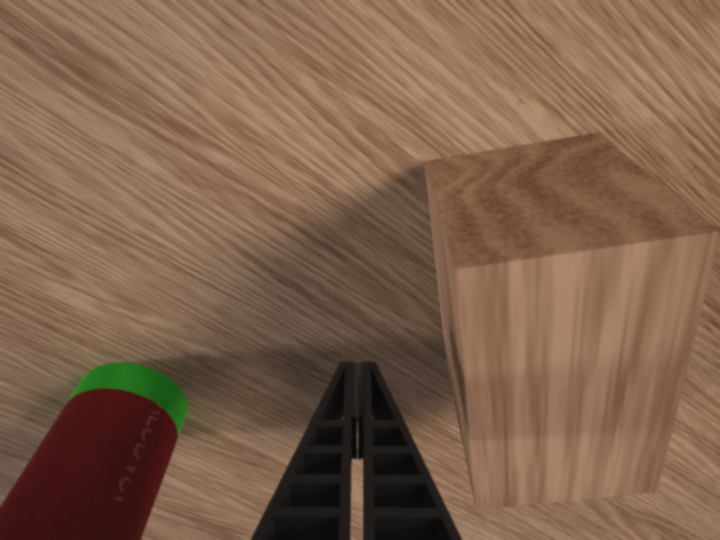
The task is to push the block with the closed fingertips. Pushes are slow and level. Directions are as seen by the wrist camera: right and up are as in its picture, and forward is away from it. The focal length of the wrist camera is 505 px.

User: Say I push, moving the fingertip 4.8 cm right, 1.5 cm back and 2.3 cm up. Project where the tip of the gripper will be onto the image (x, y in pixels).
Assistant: (534, 312)

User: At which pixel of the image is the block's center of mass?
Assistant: (536, 321)

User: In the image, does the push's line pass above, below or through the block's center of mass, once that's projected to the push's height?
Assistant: Above it

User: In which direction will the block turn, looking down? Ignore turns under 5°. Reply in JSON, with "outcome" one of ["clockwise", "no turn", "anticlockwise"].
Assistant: {"outcome": "clockwise"}

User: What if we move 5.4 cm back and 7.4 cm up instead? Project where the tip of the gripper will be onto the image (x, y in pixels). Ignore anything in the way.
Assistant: (356, 65)

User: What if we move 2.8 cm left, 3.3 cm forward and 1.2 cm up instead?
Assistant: (282, 330)

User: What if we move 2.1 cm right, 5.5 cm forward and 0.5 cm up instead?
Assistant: (409, 342)

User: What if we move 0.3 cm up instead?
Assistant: (357, 374)

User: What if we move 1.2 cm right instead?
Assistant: (398, 383)

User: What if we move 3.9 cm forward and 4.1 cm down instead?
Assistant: (358, 470)

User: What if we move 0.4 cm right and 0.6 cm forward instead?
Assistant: (371, 379)

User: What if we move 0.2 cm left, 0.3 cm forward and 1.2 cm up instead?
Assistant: (352, 342)
